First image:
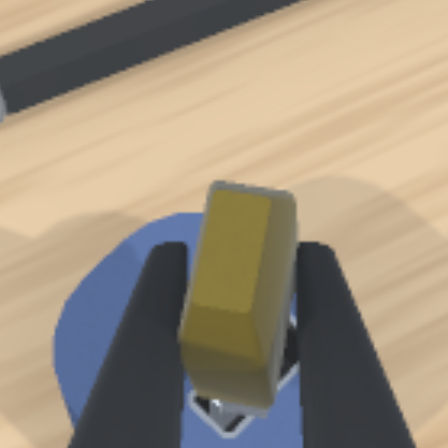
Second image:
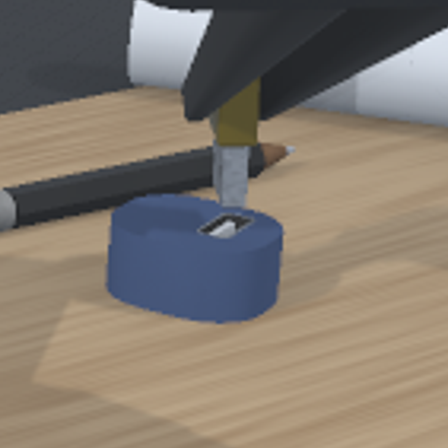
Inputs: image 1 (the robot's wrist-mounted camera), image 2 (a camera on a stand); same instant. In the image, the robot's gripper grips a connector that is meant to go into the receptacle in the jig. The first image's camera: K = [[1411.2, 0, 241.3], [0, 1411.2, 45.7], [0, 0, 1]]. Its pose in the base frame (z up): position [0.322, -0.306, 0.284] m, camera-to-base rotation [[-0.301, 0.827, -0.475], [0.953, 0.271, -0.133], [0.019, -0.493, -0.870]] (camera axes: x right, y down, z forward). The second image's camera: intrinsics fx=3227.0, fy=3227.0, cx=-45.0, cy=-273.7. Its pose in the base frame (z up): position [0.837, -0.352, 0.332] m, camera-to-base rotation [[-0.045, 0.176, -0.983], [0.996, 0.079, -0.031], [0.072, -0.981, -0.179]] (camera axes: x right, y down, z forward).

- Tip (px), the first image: (255, 353)
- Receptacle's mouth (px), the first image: (253, 371)
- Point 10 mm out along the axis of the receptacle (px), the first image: (256, 340)
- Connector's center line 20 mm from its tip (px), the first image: (243, 299)
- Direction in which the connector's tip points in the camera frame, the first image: [0.06, 0.42, 0.90]
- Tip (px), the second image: (229, 194)
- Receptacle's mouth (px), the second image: (226, 225)
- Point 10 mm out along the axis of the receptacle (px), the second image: (231, 172)
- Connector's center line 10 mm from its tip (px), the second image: (231, 142)
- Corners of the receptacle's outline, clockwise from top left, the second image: (198, 231), (227, 213), (253, 219), (225, 238)
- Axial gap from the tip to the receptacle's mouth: 6 mm
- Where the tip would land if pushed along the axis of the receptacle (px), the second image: (226, 225)
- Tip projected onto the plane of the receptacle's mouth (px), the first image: (253, 371)
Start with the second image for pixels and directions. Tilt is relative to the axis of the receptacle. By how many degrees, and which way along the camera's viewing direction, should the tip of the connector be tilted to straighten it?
6° toward the camera
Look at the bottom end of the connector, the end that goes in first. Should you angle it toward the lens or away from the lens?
toward
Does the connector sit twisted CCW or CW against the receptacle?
It sits twisted 32° CCW.
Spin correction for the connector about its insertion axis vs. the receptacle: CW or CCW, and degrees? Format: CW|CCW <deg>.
CW 32
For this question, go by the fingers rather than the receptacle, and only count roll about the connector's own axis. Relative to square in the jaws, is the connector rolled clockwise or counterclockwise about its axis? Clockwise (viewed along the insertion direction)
Clockwise
